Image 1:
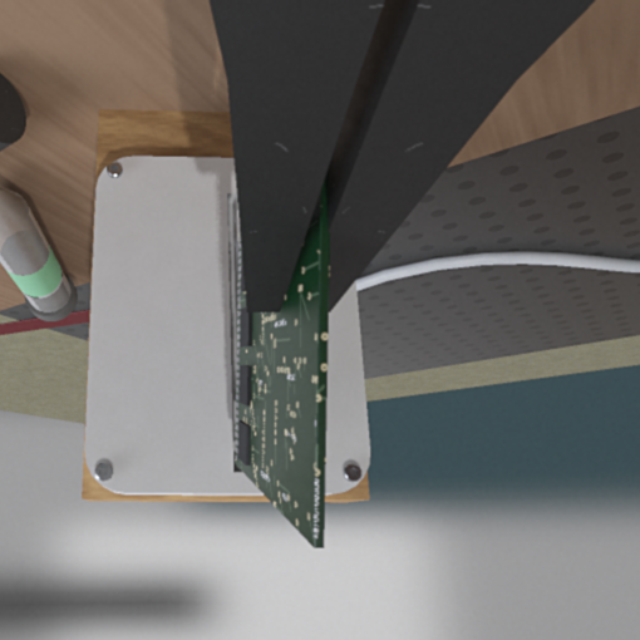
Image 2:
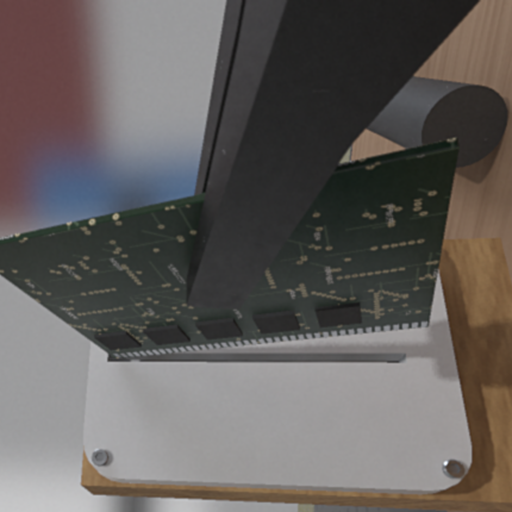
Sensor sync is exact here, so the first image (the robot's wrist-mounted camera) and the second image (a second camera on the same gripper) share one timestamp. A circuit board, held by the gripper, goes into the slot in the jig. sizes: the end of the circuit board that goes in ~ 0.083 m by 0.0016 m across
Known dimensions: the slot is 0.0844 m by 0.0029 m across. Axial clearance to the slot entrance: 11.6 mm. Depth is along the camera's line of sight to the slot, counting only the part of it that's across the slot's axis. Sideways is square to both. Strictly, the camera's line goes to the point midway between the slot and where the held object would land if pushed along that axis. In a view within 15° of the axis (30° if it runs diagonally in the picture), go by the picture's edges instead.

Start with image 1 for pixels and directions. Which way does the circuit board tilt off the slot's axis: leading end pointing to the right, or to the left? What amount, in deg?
Left, 8°
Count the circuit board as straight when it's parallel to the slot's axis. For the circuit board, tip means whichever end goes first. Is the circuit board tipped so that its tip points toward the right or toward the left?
Its tip points toward the left.
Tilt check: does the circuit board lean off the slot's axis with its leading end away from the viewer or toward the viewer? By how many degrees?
Away, 14°
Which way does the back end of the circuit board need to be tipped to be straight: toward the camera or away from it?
The back end needs to be tipped away from the camera.
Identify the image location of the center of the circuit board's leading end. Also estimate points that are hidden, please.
(240, 309)
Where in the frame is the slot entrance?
(235, 323)
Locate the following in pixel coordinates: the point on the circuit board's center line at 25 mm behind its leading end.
(260, 300)
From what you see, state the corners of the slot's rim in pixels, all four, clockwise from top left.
(227, 195), (236, 195), (244, 469), (233, 469)
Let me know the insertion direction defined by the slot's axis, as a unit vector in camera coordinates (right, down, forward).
[-0.03, 0.27, 0.96]
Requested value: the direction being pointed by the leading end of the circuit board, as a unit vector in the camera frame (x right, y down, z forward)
[-0.08, -0.01, 1.00]
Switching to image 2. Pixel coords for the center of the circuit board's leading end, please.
(254, 342)
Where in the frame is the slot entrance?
(250, 357)
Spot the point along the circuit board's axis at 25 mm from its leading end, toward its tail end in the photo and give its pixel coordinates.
(232, 307)
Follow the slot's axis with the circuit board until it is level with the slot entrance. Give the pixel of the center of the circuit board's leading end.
(250, 357)
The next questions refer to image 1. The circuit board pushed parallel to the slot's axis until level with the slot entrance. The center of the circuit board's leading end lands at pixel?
(235, 323)
